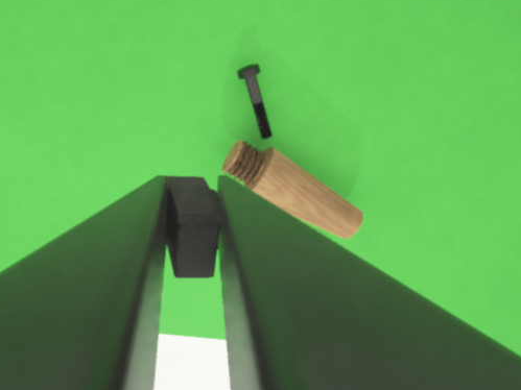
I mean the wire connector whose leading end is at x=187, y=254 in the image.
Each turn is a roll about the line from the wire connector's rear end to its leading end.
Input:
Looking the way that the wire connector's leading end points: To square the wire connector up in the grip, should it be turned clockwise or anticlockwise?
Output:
clockwise

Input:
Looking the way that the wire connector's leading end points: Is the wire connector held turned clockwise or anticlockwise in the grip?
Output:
anticlockwise

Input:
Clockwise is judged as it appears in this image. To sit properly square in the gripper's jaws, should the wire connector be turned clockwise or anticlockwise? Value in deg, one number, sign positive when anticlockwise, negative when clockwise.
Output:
-9

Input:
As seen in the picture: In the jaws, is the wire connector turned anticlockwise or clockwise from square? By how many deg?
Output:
9 degrees anticlockwise
